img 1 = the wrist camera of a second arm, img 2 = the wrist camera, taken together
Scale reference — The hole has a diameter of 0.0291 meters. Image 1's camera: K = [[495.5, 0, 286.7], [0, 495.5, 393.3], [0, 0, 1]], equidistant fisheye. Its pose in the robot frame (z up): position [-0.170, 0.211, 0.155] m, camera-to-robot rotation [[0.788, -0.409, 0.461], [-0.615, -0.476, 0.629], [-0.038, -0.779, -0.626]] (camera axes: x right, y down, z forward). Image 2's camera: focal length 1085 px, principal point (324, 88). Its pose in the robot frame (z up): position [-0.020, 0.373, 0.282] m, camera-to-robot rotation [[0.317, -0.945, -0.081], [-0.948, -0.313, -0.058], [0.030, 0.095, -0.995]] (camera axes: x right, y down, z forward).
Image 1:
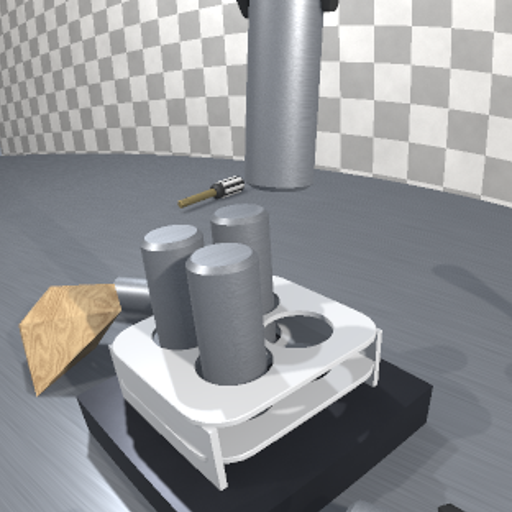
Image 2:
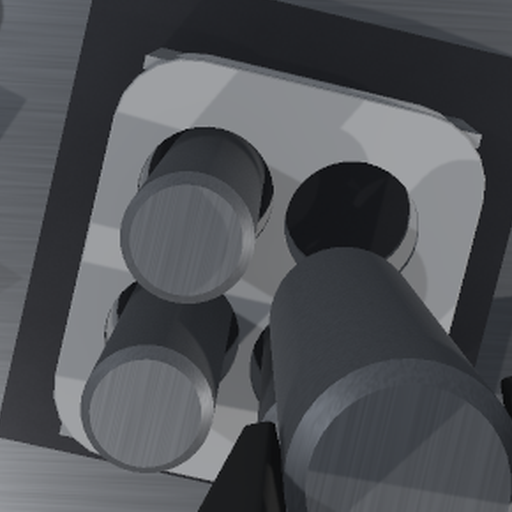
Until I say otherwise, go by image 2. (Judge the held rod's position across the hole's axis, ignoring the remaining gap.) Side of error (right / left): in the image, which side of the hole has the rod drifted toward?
Left

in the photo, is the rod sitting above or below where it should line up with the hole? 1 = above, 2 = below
2

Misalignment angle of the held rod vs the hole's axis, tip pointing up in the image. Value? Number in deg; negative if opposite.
-5

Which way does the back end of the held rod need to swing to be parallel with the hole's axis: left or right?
Left

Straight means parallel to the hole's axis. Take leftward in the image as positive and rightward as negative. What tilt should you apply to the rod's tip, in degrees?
-2°

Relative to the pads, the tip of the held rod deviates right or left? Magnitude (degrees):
4° left
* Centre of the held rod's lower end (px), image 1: (278, 185)
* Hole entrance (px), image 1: (297, 328)
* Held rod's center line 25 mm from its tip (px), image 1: (281, 115)
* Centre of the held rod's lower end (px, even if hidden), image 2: (342, 318)
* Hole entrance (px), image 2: (351, 228)
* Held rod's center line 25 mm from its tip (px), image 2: (358, 358)
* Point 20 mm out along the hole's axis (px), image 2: (357, 250)
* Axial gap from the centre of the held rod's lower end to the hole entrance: 58.0 mm
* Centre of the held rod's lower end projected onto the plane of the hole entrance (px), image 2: (330, 235)
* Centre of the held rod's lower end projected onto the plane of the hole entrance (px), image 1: (285, 327)

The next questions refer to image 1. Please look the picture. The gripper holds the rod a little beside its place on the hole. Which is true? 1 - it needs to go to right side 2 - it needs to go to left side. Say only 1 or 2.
1

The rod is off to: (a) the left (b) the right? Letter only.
a
